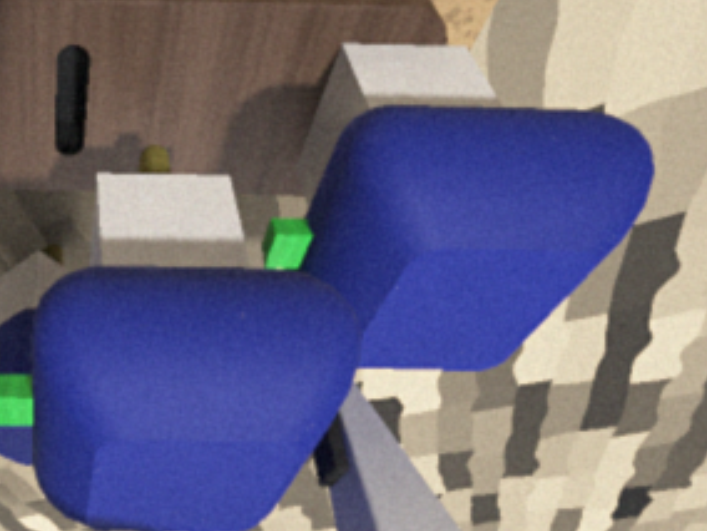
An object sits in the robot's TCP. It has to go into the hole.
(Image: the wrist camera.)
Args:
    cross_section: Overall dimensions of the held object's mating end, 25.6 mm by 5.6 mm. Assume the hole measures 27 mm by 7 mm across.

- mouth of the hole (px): (71, 104)
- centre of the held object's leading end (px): (147, 193)
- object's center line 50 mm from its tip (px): (170, 386)
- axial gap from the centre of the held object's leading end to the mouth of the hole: 16 mm
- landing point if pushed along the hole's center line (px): (142, 144)
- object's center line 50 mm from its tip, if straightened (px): (166, 389)

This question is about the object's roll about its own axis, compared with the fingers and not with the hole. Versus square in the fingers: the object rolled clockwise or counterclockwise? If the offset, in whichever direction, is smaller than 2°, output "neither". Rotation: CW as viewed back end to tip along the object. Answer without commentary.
counterclockwise

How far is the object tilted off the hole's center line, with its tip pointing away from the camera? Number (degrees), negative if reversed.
+1.1

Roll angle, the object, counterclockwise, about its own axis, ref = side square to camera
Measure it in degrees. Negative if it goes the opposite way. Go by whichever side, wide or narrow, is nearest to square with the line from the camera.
-12.7

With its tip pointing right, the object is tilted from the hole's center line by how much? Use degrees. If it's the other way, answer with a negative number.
-0.8

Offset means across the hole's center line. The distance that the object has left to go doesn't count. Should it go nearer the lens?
Yes

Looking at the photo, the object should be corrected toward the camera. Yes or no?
Yes
